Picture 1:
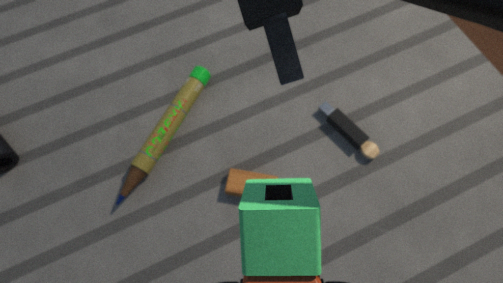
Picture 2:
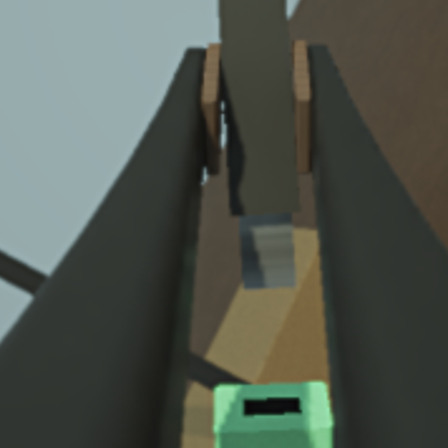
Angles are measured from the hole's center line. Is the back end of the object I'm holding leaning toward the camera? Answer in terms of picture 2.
No.

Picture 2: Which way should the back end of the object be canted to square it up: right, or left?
It should be canted right.

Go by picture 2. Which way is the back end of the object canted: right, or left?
It's canted left.

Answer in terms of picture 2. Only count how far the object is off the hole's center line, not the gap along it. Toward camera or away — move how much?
3.0 mm away from the camera.

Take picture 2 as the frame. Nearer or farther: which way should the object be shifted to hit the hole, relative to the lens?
Farther
